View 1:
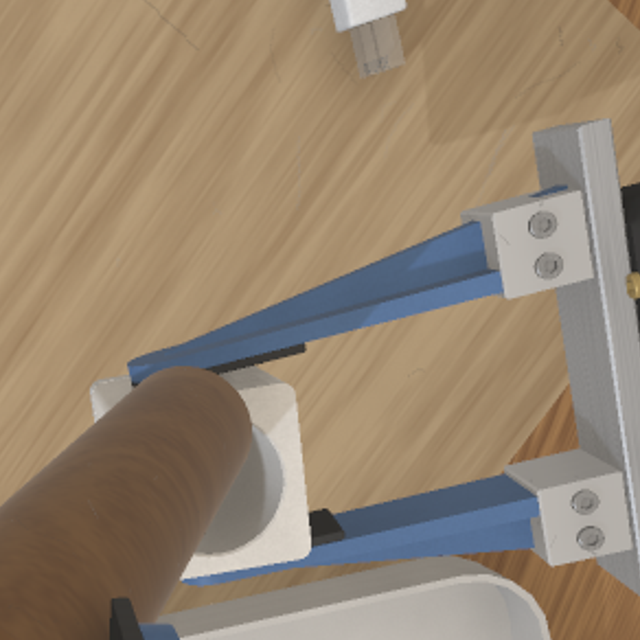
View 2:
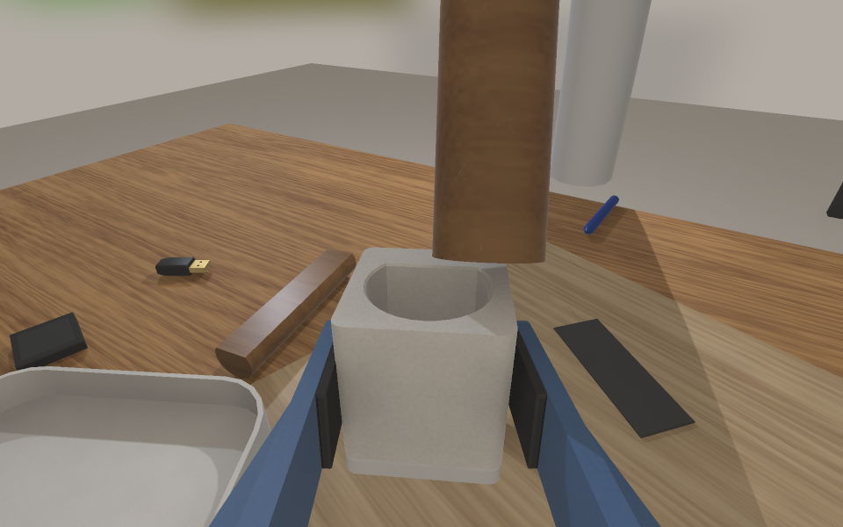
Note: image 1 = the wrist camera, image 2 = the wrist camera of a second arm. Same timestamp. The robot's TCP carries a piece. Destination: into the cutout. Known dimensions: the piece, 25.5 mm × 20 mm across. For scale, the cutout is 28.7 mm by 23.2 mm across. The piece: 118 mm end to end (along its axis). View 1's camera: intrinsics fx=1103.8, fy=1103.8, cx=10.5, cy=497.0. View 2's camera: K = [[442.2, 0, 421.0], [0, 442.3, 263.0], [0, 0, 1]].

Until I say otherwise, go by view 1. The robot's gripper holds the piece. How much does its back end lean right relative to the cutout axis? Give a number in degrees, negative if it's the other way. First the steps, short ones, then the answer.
Leading end at x=185, y=431
50 mm back along its center line: x=120, y=511
If it were straight, that would be at x=246, y=495
The difference has a component of 121.1 px left
At about 6.6 px/mm, that's 121.1 / 6.6 = 18.3 mm
Its back end leans asin(18.3 / 50) = 21° that way, so its leading end points right
So: -21
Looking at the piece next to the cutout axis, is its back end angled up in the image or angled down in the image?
down
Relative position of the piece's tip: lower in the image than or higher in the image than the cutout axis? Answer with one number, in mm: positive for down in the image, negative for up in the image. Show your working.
Leading end at x=185, y=431, cutout at x=212, y=486
Gap along the axis ≈ 4.7 mm
Pushed straight in, it lands at x=181, y=426
Its miss has a component of 60.0 px up in the image
Scale that way ≈ 4.93 px/mm
Offset = 60.0 / 4.93 = 12.2 mm
So: -12.2
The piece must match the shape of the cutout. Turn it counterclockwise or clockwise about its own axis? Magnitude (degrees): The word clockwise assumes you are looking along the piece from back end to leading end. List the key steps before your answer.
Across its leading end, its midline runs from x=163, y=369 to x=206, y=491
Matched to the cutout, that would run from x=176, y=366 to x=193, y=494
So it's rolled about 12° counterclockwise
So: clockwise, 12°
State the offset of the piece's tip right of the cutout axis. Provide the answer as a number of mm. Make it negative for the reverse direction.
-6.9
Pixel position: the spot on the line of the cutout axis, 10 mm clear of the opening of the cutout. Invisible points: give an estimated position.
x=223, y=499
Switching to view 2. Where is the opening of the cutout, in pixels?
x=428, y=283
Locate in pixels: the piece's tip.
x=487, y=258
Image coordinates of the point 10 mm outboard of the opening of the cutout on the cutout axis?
x=429, y=243
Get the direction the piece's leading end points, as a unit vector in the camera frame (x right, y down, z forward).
[-0.03, 1.00, 0.09]
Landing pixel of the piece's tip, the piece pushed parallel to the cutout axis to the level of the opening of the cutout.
x=486, y=276
